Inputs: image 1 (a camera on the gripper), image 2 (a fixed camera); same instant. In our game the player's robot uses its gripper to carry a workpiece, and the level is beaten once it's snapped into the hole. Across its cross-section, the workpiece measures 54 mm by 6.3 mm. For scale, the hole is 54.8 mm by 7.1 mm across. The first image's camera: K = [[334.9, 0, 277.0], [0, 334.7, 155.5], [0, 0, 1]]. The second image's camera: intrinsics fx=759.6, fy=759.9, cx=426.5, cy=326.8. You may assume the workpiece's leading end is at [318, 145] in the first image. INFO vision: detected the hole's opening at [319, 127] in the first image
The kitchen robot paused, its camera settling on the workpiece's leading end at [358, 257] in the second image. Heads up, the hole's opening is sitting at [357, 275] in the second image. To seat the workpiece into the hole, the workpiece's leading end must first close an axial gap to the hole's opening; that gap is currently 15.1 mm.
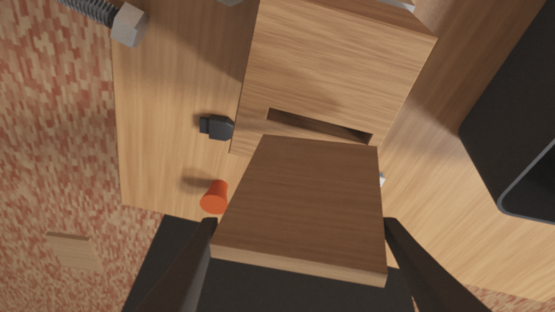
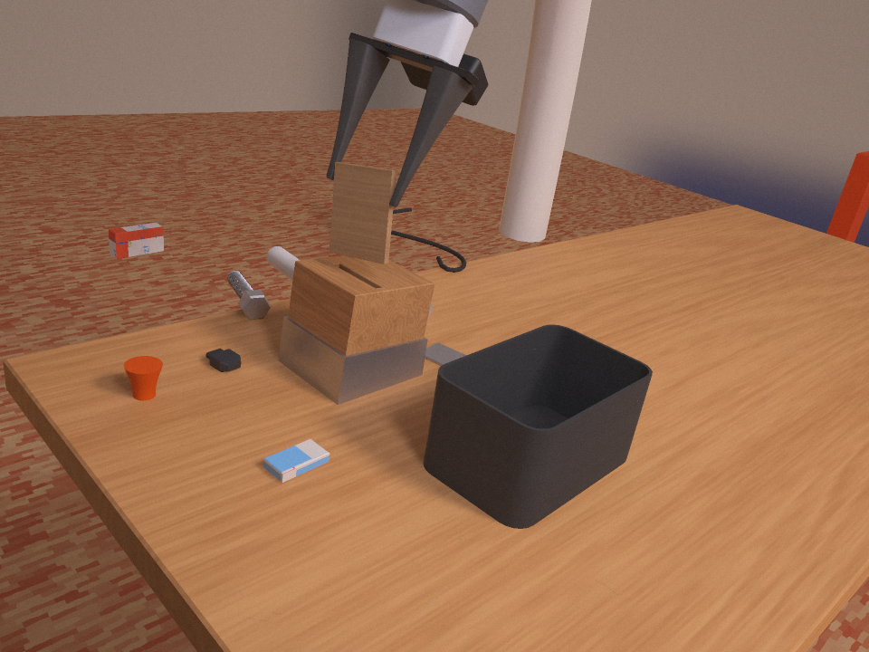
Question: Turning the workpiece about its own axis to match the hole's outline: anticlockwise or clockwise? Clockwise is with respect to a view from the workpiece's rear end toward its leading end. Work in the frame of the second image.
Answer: clockwise

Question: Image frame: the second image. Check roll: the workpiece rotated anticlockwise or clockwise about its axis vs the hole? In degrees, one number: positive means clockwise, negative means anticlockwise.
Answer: -14

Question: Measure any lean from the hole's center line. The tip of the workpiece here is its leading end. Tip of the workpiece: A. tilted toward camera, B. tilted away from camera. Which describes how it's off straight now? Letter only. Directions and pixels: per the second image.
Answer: A

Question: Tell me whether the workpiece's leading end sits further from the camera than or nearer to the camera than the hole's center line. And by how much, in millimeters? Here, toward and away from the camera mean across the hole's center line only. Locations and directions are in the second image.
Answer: nearer, 0.5 mm

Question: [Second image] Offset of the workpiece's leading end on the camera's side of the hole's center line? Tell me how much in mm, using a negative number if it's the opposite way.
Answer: 0.5
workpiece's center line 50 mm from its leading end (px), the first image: [303, 215]
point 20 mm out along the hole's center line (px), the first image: [320, 149]
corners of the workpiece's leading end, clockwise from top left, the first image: [263, 133], [377, 146], [374, 157], [263, 144]
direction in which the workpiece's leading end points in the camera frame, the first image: [0.20, -0.53, 0.82]
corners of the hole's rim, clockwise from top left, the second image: [333, 264], [339, 263], [382, 287], [375, 288]
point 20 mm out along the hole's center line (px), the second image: [360, 252]
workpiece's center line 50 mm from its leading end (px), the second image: [363, 195]
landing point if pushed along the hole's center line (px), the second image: [355, 275]
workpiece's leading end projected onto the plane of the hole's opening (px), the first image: [317, 128]
